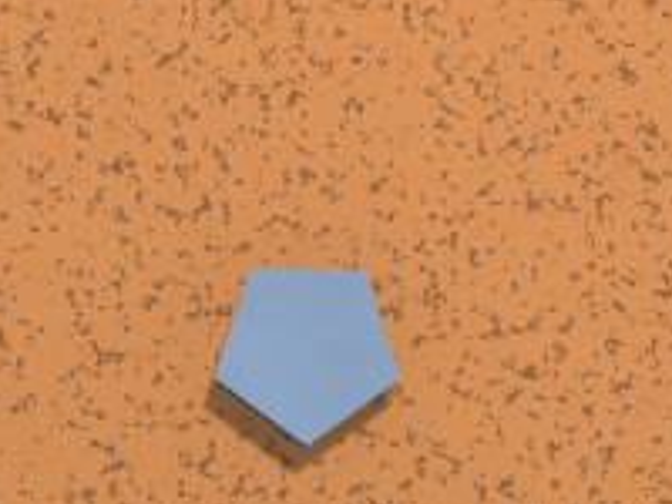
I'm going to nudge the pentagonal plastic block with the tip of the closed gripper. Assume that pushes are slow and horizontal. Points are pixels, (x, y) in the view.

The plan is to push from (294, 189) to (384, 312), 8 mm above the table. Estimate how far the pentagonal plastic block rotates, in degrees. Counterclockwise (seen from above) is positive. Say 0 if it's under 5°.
-37

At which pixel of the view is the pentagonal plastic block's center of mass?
(305, 351)

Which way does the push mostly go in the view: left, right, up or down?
down
